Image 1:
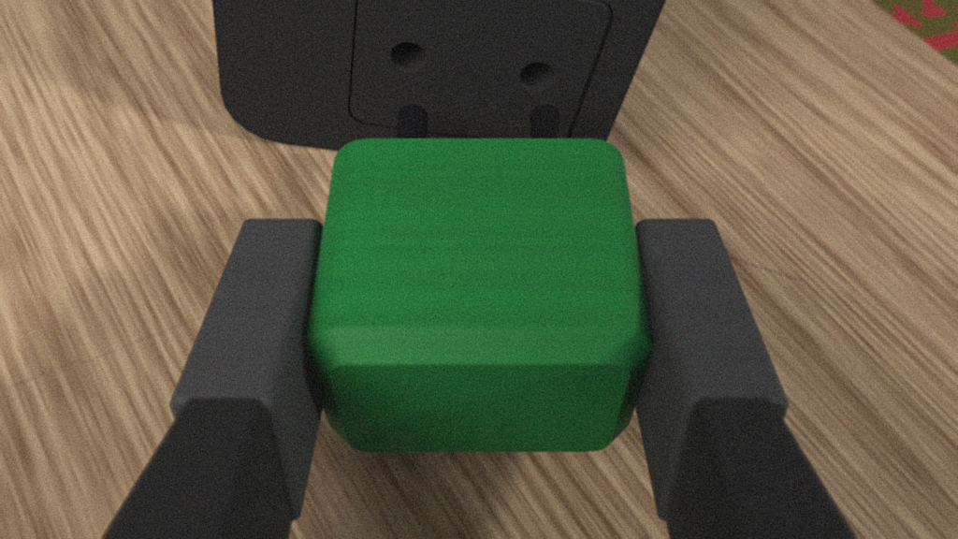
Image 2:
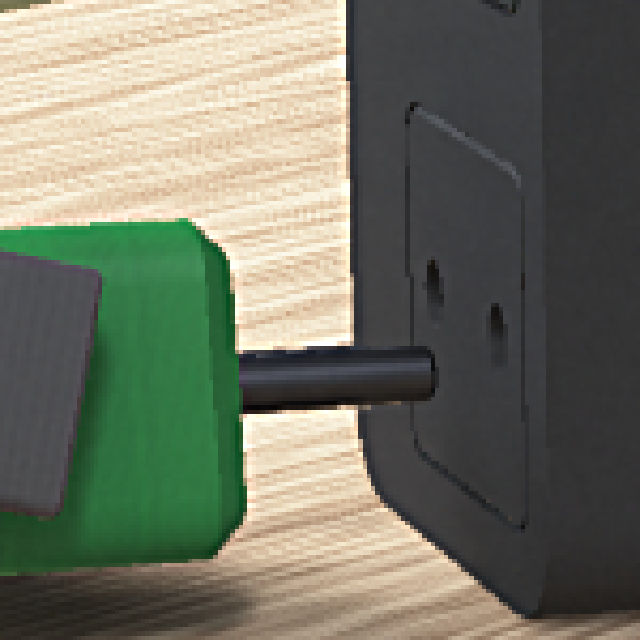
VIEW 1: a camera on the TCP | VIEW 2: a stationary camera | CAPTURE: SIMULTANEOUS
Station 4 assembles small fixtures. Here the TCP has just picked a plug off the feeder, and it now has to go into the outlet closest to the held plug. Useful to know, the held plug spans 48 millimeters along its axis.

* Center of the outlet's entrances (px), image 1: [473, 67]
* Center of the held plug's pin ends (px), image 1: [478, 113]
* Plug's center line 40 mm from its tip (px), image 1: [479, 349]
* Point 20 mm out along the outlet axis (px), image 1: [472, 165]
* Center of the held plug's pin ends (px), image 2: [401, 371]
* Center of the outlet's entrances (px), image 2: [465, 315]
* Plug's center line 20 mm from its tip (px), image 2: [145, 389]
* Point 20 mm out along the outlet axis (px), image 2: [210, 332]
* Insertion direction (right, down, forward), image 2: [0.96, -0.09, 0.25]
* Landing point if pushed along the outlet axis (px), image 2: [471, 366]
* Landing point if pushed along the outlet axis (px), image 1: [478, 88]

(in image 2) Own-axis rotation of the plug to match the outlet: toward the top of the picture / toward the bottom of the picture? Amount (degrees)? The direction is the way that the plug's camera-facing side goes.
Down, 10.5°

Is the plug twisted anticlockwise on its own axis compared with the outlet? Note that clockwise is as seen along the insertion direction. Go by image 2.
Yes

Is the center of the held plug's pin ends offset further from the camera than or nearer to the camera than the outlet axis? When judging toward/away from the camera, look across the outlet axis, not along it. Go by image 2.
Nearer

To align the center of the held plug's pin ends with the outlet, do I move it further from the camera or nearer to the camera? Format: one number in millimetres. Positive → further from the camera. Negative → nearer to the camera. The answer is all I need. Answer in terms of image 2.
0.7

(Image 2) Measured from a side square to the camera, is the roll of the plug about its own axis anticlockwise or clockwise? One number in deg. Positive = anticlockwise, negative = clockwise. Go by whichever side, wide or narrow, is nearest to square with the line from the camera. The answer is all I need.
-1.4

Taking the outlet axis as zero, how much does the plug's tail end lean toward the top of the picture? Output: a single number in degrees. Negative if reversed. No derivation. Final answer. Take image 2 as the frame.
0.0

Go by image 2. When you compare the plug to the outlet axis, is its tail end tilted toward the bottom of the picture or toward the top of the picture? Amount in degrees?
0.0°
